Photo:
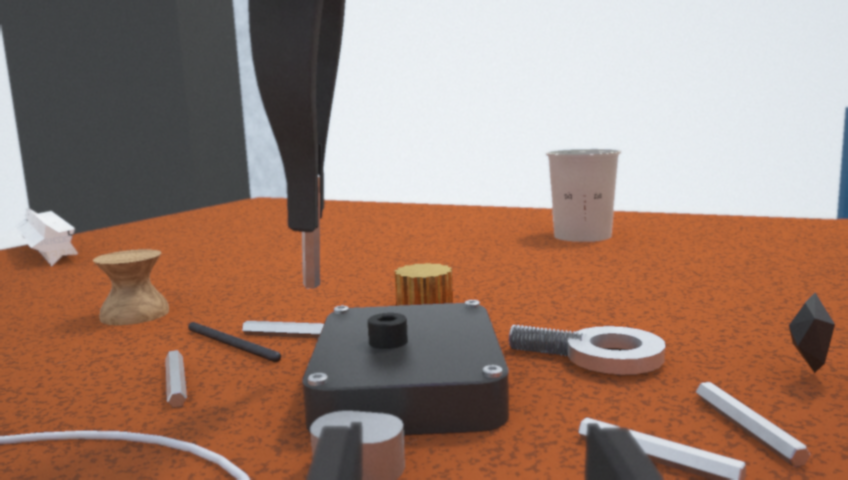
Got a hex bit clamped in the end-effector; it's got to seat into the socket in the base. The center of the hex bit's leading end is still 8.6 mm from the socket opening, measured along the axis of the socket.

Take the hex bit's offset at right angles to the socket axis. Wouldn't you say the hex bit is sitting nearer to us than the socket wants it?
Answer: No
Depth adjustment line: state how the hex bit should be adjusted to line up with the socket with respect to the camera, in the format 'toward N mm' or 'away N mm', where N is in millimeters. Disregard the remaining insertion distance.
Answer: toward 19.9 mm
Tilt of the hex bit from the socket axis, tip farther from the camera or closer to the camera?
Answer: farther
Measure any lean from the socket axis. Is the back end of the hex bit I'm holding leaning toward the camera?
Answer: Yes.
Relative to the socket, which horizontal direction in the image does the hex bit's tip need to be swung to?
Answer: Right
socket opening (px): [387, 318]
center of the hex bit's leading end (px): [311, 285]
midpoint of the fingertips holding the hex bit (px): [306, 221]
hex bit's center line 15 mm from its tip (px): [311, 249]
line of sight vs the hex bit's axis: 57°
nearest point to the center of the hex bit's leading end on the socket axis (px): [385, 294]
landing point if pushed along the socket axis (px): [313, 307]
